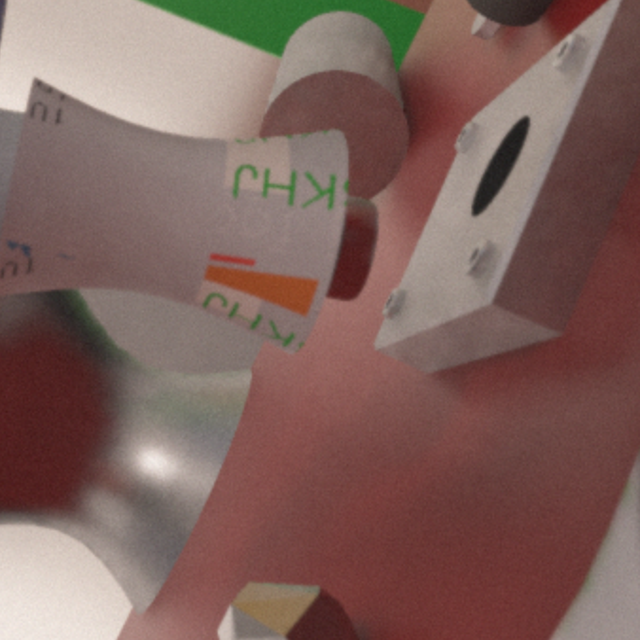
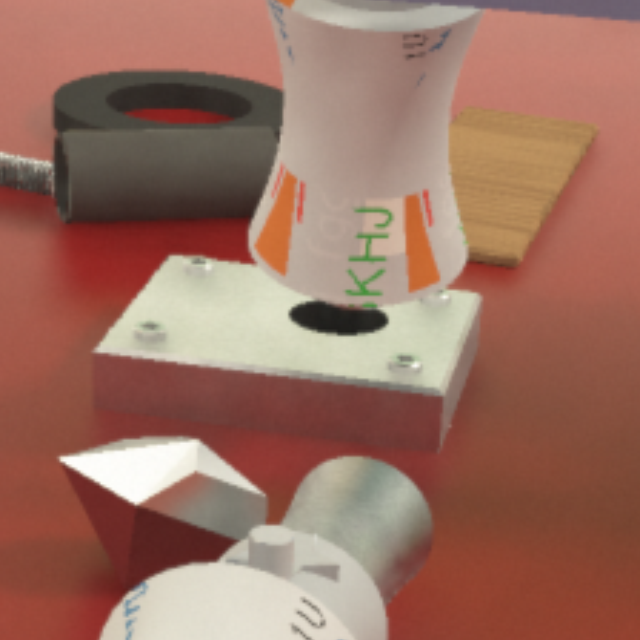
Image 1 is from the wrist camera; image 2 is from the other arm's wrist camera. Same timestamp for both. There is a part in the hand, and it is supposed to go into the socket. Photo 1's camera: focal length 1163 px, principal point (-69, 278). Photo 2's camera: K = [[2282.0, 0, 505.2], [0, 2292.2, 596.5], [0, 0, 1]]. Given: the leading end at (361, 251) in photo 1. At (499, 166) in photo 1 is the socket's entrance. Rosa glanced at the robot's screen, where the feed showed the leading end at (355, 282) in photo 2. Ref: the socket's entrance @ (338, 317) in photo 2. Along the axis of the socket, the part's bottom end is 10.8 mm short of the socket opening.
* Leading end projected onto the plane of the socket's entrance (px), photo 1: (456, 292)
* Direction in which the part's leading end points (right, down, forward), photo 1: [0.98, 0.19, -0.09]
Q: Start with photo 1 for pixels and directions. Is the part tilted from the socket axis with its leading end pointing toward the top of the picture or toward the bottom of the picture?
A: Up
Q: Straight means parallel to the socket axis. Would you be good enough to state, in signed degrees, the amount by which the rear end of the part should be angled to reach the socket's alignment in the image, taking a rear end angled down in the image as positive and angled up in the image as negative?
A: -13°
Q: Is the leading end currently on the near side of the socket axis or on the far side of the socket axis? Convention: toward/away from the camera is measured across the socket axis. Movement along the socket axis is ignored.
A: Near side
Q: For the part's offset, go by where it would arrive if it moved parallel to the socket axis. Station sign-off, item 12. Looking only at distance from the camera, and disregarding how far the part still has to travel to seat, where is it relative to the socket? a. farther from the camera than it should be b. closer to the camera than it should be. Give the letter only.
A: b
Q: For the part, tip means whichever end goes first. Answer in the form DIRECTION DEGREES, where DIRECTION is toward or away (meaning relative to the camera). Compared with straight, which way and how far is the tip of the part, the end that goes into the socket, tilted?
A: away 7
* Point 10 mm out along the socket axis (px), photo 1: (415, 132)
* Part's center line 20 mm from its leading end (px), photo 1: (180, 218)
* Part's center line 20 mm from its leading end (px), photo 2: (365, 131)
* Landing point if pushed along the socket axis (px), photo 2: (350, 369)
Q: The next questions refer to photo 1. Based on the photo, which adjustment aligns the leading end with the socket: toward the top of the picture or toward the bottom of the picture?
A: Up
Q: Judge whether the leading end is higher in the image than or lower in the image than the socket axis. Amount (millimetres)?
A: 14.4 mm lower
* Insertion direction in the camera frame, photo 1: [0.89, 0.42, -0.17]
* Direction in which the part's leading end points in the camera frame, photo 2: [-0.10, 0.74, 0.66]
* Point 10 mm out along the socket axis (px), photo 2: (343, 240)
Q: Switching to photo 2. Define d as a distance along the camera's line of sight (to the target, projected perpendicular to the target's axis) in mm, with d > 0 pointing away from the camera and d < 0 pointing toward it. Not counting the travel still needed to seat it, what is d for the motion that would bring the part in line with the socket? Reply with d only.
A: 17.3
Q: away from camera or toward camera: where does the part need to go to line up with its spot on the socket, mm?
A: away from camera, 17.3 mm
